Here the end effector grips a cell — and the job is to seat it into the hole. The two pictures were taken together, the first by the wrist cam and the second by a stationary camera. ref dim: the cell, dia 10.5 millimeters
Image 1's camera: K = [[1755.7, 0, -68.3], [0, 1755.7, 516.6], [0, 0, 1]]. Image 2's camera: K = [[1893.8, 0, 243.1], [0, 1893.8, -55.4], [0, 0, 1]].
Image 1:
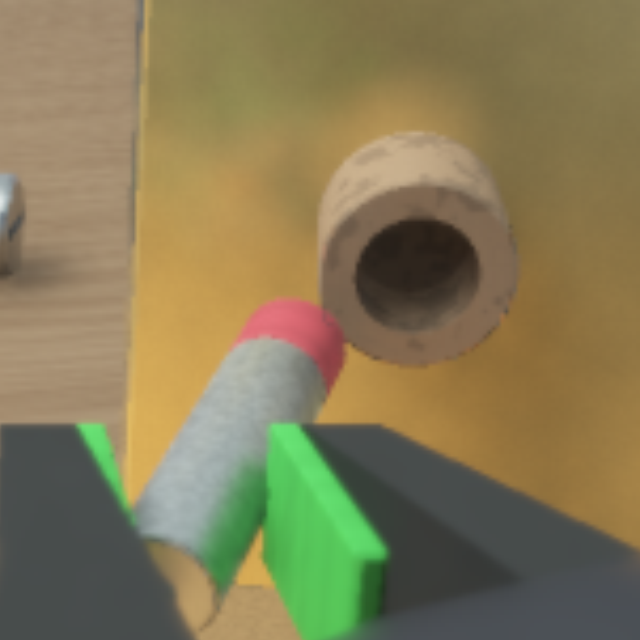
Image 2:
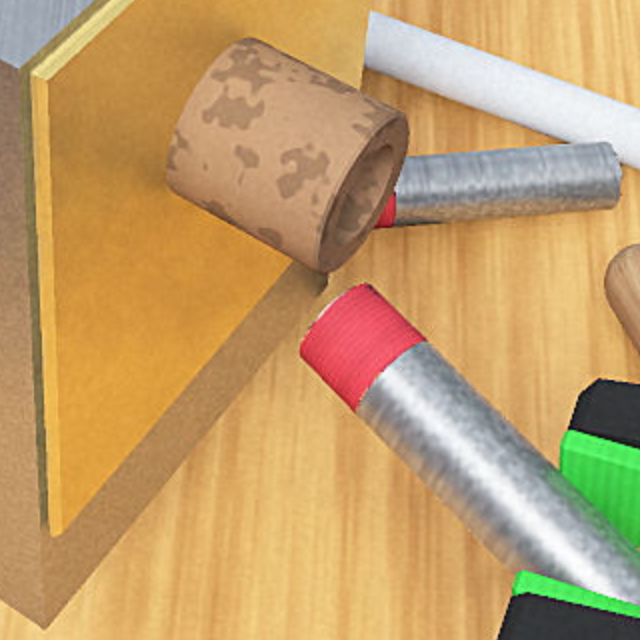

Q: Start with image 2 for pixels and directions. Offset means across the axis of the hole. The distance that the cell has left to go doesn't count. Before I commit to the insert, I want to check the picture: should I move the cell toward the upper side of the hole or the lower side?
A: Move it toward the upper side in the picture.

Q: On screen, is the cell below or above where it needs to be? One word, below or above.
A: below

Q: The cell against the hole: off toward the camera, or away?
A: toward the camera

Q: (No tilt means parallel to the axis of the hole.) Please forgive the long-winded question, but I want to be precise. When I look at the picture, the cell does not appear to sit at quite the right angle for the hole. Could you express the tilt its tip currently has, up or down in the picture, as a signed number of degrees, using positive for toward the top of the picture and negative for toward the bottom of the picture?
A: +15°

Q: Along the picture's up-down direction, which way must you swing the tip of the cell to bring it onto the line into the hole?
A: Downward

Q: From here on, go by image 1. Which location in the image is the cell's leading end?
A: (295, 344)

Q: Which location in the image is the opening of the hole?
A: (417, 276)

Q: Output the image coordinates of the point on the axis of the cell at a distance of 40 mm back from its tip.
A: (171, 563)

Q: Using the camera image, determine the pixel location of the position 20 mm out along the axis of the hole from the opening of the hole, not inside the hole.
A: (426, 347)

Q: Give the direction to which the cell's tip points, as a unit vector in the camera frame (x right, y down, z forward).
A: [0.41, -0.53, 0.74]

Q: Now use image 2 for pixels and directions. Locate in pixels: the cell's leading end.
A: (333, 318)

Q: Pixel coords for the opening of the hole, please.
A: (364, 195)

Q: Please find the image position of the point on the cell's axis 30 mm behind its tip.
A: (544, 531)

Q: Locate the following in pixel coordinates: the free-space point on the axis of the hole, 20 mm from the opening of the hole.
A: (530, 283)

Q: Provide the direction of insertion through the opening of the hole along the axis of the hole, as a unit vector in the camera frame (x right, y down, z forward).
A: [-0.83, -0.40, 0.39]

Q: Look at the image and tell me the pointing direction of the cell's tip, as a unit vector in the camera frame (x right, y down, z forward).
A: [-0.67, -0.61, 0.43]

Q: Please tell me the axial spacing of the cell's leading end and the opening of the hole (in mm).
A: 3.7 mm

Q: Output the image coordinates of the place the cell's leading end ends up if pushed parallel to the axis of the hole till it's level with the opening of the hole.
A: (304, 301)

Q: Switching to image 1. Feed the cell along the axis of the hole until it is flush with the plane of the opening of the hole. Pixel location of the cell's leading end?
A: (295, 331)
